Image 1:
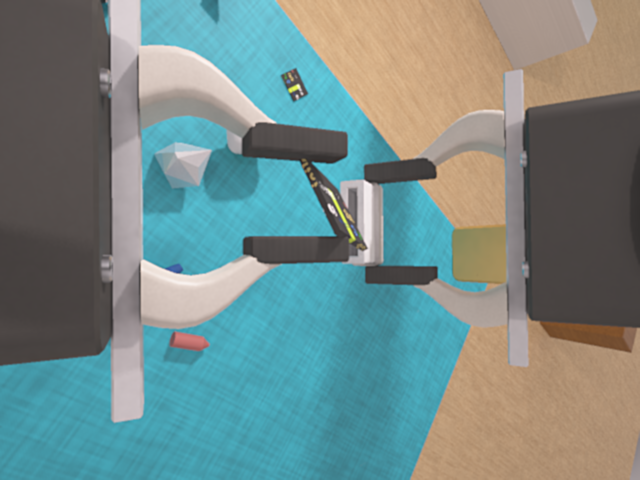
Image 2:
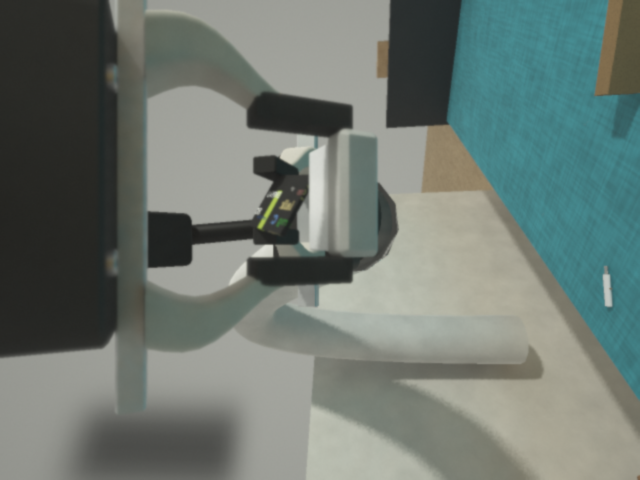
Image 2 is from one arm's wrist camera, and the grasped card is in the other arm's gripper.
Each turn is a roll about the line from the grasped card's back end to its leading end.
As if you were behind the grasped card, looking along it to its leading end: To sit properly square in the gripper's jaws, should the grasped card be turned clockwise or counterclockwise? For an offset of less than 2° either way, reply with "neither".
Clockwise
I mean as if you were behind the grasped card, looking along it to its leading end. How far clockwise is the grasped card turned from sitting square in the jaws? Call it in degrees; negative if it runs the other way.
-28
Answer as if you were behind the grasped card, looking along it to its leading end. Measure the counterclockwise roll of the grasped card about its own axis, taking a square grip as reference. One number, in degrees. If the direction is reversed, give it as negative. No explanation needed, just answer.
28
